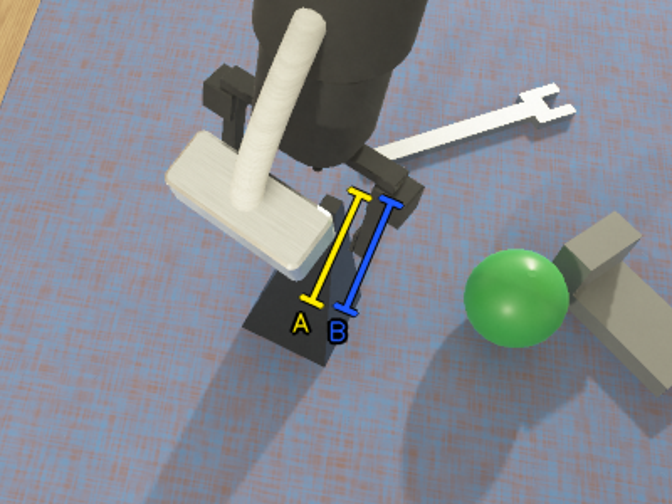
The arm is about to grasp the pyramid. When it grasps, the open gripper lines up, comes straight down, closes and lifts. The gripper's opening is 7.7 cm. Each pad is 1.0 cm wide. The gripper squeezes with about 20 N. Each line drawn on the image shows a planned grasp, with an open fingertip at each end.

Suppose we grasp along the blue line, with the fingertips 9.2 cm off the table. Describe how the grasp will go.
The fingers miss it, and close on air.
